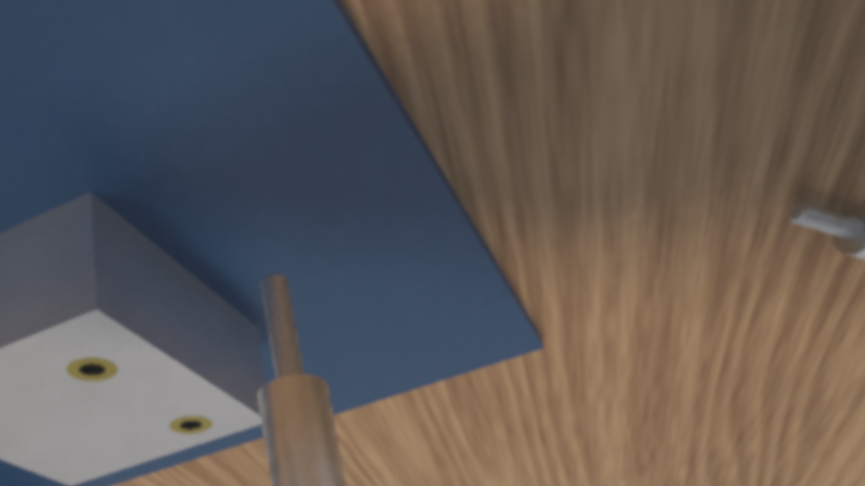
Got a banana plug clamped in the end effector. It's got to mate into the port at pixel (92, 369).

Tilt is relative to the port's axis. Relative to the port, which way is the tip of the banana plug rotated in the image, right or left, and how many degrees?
Left, 2 degrees
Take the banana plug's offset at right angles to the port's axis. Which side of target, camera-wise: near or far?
Near.
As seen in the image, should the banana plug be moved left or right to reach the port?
Left
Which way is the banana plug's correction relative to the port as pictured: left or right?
Left
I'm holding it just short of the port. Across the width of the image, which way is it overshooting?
To the right.
